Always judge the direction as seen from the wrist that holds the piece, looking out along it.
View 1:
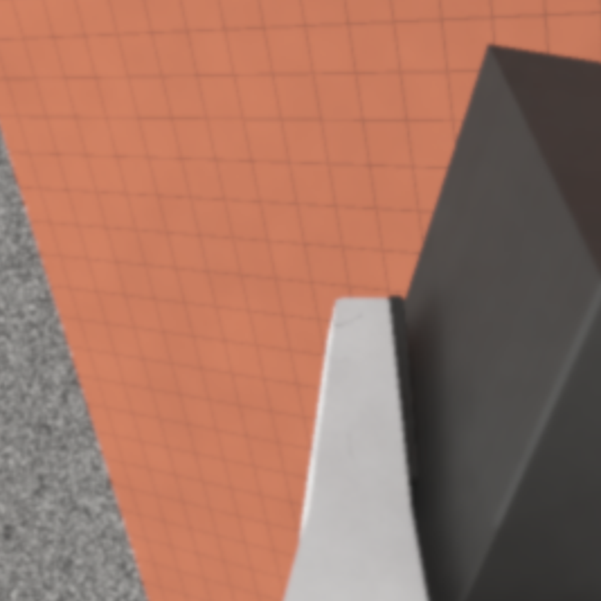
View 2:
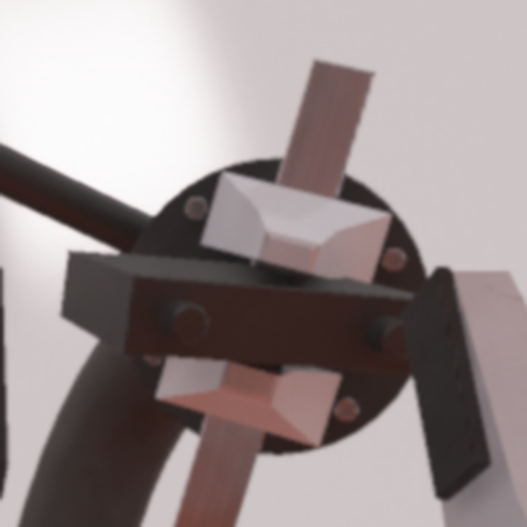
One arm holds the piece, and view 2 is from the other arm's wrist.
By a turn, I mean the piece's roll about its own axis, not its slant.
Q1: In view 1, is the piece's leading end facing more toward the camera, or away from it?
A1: away
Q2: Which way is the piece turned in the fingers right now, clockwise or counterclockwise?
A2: clockwise
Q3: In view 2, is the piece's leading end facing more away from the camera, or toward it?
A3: toward
